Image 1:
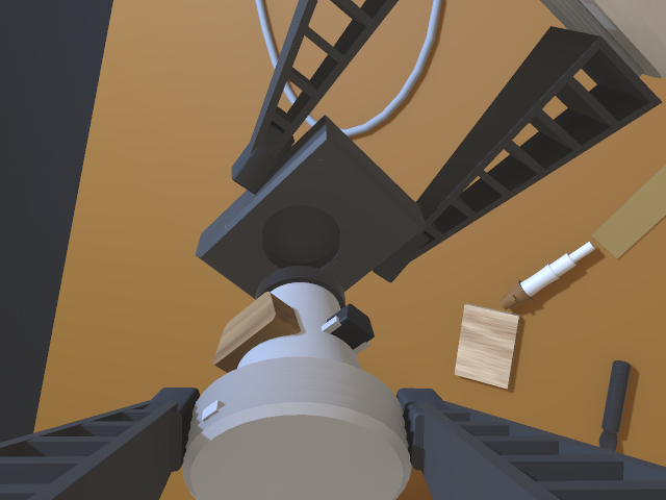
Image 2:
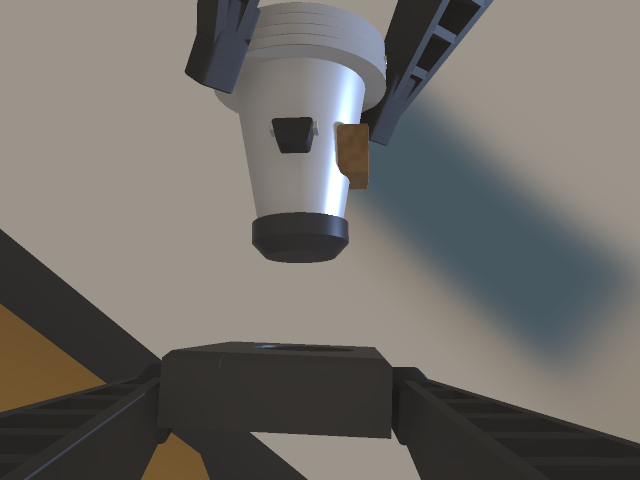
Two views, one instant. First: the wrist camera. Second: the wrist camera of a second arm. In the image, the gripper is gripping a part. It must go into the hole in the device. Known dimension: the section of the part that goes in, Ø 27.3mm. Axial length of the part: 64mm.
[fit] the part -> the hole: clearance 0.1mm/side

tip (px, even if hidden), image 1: [300, 291]
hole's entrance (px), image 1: [301, 240]
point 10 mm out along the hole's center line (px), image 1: [301, 256]
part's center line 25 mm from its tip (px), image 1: [299, 351]
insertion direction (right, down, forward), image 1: [-0.04, -0.54, 0.84]
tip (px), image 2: [300, 257]
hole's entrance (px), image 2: [303, 348]
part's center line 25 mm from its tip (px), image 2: [300, 172]
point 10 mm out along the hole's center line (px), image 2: [305, 311]
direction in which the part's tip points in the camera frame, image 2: [0.01, 0.98, -0.21]
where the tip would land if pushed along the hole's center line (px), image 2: [296, 347]
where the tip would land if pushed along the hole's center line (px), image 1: [300, 248]
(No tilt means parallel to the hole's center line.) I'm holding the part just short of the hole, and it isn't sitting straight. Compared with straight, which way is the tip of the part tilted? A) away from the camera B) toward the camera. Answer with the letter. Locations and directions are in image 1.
B
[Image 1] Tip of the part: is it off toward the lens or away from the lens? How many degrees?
Toward the lens, 5°
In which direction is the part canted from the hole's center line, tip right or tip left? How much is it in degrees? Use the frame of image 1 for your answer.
0°
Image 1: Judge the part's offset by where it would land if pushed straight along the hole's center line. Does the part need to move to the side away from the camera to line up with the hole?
No
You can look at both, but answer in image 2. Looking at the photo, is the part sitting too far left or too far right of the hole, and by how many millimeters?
Too far left, 1.9 mm
